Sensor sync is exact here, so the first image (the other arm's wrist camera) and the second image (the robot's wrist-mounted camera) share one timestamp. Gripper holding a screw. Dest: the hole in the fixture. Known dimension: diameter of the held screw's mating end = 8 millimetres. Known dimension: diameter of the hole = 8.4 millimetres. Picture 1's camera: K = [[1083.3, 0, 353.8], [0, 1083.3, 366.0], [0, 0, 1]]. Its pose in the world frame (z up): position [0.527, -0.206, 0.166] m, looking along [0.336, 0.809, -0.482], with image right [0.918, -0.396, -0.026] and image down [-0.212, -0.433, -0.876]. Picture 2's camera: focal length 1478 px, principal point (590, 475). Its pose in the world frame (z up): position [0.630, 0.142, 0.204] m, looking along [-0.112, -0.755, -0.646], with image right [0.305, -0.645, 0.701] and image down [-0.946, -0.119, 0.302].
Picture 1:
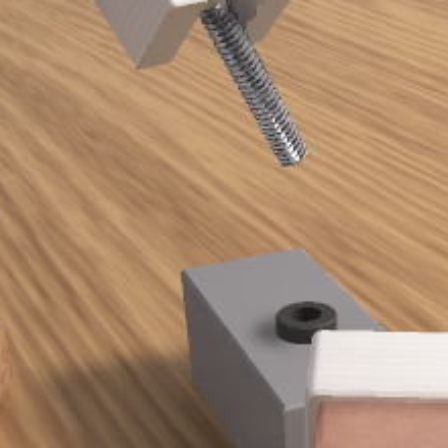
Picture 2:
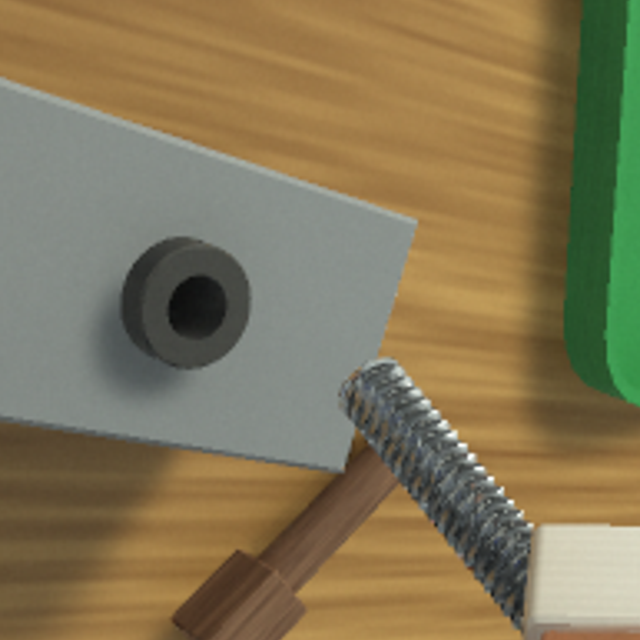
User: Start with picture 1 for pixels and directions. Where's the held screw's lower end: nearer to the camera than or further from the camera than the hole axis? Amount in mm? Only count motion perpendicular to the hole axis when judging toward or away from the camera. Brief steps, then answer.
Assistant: Picture 1: tip at (293, 156), hole at (305, 314)
Picture 2: tip at (367, 382), hole at (197, 308)
Let g be the gap along the axis, d the offset away from picture 1's camera, and s the offset to the right in picture 1
s ≈ -1.0 mm
In picture 1 it looks 39.0 mm out along the axis: 0.9 g + 0.44 d = 39.0
In picture 2 it looks 18.9 mm out along the axis: 0.55 g - 0.82 d + 0.16 s = 18.9
Solving: g = 41.2 mm, d = 4.4 mm
Answer: further, 4.4 mm

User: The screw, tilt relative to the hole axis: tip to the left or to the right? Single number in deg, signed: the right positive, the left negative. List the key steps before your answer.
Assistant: Tip at (293, 156)
30 mm back along its center line: (242, 60)
If it were straight, that would be at (286, 32)
The difference has a component of 45.3 px to the left
At about 4.34 px/mm, that's 45.3 / 4.34 = 10.4 mm
Its tail end leans asin(10.4 / 30) = 20° that way, so its tip points to the right
Answer: 20

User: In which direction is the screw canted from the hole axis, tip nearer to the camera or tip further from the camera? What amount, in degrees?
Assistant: further, 21°
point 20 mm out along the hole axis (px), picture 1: (302, 243)
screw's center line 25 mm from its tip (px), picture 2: (504, 553)
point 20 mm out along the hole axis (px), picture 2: (287, 347)
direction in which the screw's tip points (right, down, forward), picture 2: [-0.61, -0.70, 0.37]
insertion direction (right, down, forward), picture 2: [-0.70, -0.30, 0.65]
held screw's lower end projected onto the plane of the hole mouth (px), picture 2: (167, 295)
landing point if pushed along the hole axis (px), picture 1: (301, 306)
